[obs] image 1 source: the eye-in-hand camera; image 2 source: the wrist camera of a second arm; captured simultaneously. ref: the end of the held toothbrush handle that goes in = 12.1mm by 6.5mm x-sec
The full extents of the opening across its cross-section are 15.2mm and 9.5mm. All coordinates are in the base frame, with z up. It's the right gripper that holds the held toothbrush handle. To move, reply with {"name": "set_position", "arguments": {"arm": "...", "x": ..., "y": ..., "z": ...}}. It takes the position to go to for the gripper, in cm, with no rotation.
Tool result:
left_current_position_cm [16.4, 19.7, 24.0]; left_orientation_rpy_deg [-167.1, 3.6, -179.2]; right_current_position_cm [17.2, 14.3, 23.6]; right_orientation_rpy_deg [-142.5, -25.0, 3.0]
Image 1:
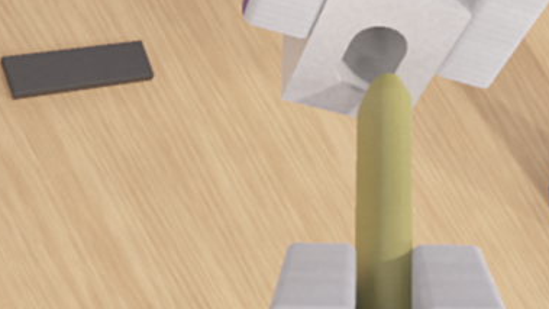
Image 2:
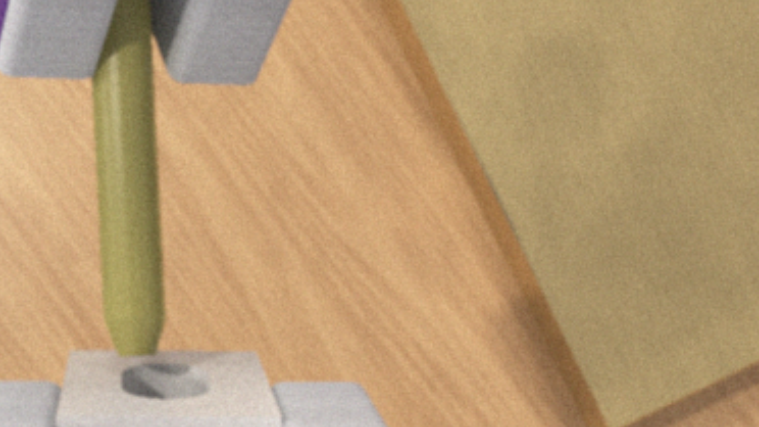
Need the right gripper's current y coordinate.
14.3 cm
